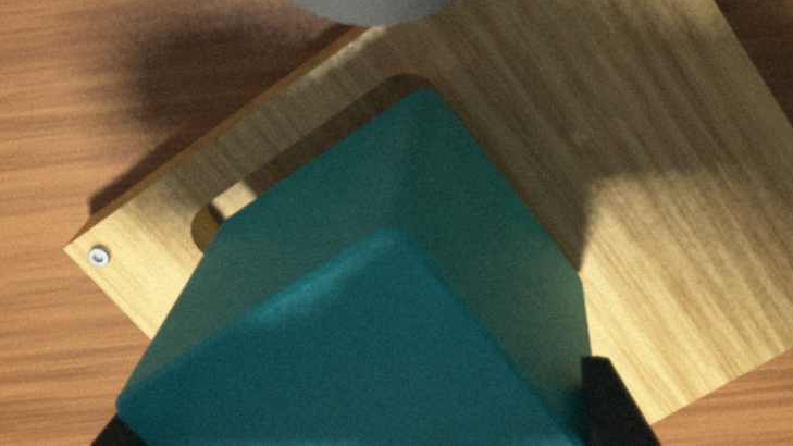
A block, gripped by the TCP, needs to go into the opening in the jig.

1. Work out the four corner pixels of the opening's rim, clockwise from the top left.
(176, 225), (414, 59), (587, 287), (358, 424)
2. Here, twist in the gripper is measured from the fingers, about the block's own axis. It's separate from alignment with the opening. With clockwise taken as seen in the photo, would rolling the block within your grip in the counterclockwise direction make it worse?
Yes
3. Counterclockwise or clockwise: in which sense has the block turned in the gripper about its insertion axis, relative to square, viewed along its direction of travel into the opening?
Counterclockwise
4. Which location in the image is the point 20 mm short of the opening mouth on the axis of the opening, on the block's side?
(375, 308)
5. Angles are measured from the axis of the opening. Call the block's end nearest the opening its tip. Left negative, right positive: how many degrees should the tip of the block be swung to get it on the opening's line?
-2°
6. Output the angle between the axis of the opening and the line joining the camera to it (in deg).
29°
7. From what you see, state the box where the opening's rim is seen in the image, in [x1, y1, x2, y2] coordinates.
[176, 59, 587, 424]
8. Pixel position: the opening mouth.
(384, 256)
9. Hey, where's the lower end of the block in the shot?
(402, 256)
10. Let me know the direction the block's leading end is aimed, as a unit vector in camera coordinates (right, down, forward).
[0.06, -0.40, 0.91]
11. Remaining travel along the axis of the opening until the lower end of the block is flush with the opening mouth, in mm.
3.3 mm
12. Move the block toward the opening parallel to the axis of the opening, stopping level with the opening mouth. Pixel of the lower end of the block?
(403, 249)
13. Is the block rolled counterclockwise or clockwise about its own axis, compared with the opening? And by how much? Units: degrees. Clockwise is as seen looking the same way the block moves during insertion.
0°
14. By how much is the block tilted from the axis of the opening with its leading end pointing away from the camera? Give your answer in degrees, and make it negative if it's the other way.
-2
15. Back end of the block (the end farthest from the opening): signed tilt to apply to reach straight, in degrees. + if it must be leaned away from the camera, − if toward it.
-2°
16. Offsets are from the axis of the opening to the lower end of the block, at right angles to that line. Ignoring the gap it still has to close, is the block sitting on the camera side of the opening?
Yes
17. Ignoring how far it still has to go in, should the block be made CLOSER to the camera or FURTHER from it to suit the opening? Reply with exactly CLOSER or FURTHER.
FURTHER
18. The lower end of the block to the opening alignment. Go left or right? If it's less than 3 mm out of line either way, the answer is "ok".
Left
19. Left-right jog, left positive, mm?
3.7 mm
